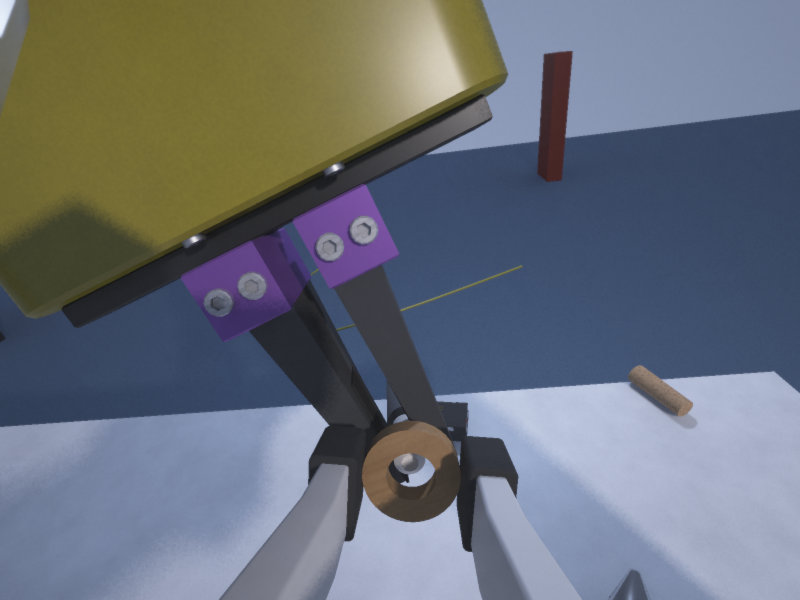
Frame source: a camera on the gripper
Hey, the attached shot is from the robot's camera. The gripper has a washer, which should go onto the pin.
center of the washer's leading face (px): [411, 464]
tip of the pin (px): [410, 463]
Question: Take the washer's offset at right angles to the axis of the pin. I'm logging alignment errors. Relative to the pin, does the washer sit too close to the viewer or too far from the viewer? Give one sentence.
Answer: It sits too close to the viewer.
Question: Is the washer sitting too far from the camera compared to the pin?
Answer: No
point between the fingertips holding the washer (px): [411, 468]
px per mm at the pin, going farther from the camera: 3.5
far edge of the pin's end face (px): [411, 471]
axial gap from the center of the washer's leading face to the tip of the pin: 4.9 mm
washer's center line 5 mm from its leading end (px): [411, 475]
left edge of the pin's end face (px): [401, 464]
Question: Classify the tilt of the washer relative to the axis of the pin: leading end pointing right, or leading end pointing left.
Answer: right
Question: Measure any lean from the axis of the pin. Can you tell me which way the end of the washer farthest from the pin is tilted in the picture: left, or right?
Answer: Left
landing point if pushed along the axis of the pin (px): [410, 454]
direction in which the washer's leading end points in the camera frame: [0.05, -0.13, 0.99]
